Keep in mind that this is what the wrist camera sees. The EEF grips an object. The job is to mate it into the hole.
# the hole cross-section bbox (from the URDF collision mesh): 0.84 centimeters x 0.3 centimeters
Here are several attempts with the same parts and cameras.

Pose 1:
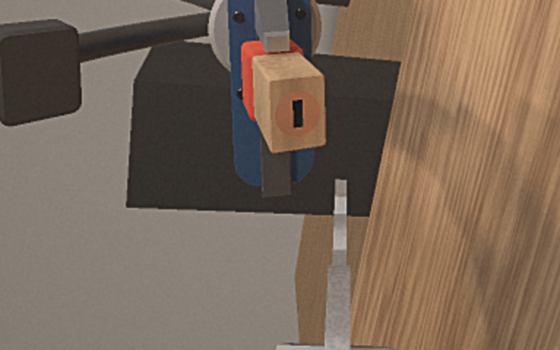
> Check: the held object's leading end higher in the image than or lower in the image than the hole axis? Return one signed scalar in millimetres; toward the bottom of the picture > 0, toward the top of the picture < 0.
+2
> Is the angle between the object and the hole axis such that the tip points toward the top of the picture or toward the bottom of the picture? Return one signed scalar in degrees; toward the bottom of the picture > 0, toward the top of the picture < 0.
-10.8
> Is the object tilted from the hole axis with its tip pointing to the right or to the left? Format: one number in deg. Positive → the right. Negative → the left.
+19.1
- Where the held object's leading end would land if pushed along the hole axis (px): x=297, y=121
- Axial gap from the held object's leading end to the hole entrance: 40 mm

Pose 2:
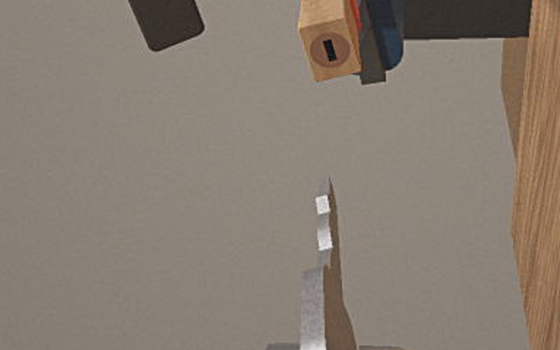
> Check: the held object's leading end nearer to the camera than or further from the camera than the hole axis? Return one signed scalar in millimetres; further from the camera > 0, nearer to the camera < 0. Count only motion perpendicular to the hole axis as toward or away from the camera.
-3
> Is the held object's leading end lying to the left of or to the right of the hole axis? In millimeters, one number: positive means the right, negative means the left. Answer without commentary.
-1
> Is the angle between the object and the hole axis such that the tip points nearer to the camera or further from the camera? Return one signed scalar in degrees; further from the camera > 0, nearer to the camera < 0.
+4.8
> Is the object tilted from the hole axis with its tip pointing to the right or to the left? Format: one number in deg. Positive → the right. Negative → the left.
-2.1
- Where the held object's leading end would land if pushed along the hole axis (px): x=327, y=41
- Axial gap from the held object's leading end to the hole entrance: 65 mm

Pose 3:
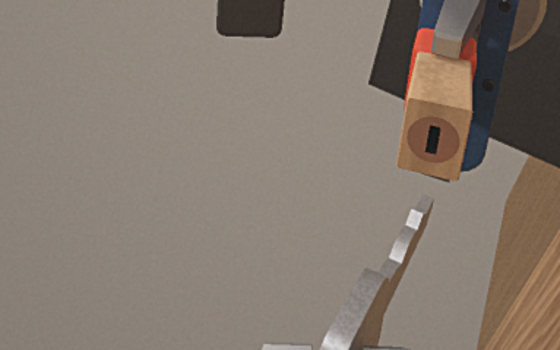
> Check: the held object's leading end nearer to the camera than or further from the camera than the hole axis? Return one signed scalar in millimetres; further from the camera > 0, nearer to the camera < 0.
-2
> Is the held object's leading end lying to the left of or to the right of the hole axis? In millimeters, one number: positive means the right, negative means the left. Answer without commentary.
0
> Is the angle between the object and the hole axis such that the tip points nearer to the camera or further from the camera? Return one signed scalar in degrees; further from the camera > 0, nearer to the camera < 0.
0.0
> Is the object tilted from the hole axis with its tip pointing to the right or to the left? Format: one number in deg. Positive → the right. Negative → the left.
+13.3
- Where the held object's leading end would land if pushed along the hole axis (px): x=435, y=133
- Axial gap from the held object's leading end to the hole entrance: 27 mm

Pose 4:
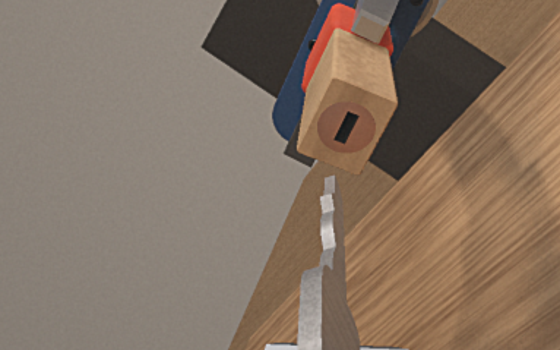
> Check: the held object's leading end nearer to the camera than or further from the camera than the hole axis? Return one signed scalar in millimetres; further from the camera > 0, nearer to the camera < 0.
+7
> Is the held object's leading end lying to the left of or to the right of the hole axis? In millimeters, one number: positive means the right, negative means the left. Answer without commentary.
-3
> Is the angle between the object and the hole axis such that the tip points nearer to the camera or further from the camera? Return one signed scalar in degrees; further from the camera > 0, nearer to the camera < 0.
-1.2
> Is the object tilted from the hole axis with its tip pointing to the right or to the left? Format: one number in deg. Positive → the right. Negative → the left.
-2.4
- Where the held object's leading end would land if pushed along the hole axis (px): x=332, y=154
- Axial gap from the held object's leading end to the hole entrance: 10 mm

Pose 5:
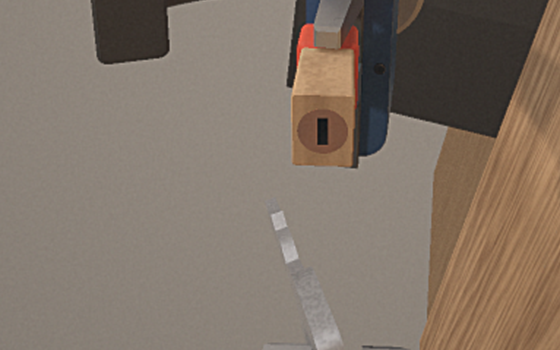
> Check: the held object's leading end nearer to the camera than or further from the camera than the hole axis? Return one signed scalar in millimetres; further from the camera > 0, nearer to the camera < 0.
+2
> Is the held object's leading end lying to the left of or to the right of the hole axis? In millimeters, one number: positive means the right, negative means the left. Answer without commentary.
-10
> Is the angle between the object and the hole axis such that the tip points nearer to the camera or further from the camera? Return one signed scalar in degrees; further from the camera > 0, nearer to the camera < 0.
+8.2
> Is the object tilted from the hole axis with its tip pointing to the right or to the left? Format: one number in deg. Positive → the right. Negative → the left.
-19.4
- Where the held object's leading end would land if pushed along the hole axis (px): x=286, y=132
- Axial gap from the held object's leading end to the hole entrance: 28 mm

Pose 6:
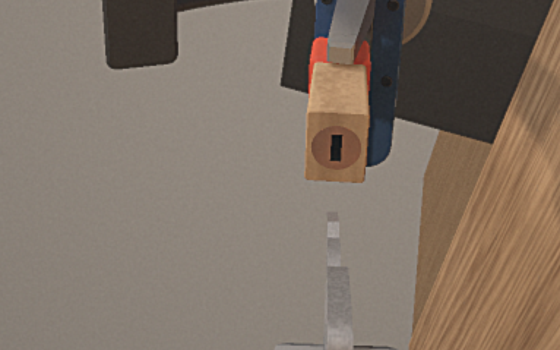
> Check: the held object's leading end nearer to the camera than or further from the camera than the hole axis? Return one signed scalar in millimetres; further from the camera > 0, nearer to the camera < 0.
0
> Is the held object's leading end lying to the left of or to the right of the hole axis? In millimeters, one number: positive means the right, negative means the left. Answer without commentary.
0
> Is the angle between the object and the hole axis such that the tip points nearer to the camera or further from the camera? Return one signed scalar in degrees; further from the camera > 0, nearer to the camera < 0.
+11.9
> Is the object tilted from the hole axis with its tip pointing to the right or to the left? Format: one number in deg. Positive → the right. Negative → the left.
-2.2
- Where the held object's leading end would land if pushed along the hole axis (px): x=335, y=147
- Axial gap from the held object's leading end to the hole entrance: 26 mm

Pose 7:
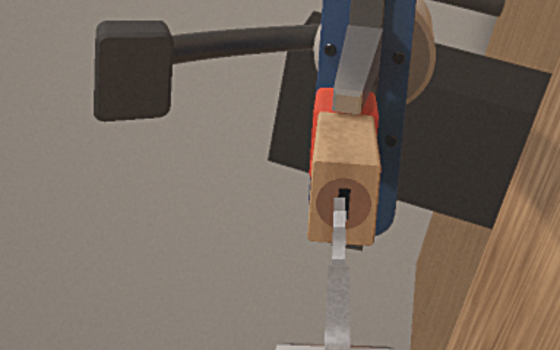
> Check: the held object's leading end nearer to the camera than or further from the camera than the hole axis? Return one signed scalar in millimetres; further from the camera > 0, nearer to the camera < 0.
-8
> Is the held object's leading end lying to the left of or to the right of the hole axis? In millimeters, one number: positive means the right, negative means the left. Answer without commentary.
-1
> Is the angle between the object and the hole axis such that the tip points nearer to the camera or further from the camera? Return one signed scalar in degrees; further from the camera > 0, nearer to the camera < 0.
-1.3
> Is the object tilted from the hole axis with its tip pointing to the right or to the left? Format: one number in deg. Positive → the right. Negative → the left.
+0.2
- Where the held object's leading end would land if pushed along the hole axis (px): x=340, y=175
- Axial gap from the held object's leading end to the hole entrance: 12 mm
